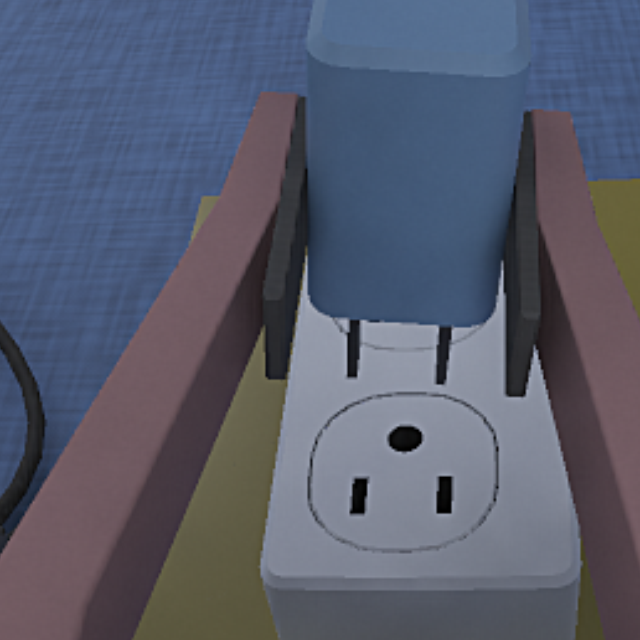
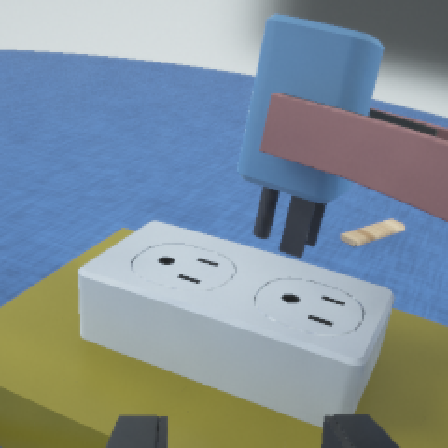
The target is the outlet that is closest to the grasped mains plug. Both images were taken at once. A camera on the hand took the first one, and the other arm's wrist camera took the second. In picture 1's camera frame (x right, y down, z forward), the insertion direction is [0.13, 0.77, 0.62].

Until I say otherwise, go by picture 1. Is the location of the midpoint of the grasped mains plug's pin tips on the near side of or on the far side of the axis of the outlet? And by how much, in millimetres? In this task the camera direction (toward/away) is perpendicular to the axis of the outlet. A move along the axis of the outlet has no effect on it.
Far side, 11.3 mm

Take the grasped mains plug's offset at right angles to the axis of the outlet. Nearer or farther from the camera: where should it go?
nearer

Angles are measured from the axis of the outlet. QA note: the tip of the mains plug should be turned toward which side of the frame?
Right

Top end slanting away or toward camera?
toward

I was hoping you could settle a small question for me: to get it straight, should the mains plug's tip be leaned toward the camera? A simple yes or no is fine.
Yes

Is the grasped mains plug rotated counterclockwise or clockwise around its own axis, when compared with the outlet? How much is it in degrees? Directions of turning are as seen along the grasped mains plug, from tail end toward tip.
Clockwise, 1°
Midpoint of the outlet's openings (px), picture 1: [403, 468]
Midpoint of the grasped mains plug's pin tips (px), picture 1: [399, 340]
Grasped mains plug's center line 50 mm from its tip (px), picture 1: [417, 62]
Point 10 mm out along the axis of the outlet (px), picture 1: [398, 425]
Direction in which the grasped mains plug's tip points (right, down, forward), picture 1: [0.01, 0.74, 0.67]
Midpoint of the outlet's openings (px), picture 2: [310, 304]
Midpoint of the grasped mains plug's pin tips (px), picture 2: [280, 243]
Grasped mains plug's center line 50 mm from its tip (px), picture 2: [321, 63]
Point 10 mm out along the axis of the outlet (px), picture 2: [316, 273]
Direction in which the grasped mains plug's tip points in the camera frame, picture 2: [-0.16, 0.85, 0.50]
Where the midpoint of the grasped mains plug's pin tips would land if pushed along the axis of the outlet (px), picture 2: [272, 293]
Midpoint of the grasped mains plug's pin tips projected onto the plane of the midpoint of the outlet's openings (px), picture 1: [406, 411]

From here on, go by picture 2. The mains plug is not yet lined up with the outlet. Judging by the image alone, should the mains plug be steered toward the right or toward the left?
Toward the right

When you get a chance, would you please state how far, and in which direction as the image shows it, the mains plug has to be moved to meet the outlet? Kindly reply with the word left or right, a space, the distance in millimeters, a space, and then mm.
right 11.1 mm

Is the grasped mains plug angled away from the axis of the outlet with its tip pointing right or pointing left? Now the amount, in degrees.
Left, 5°

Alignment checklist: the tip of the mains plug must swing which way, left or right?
right
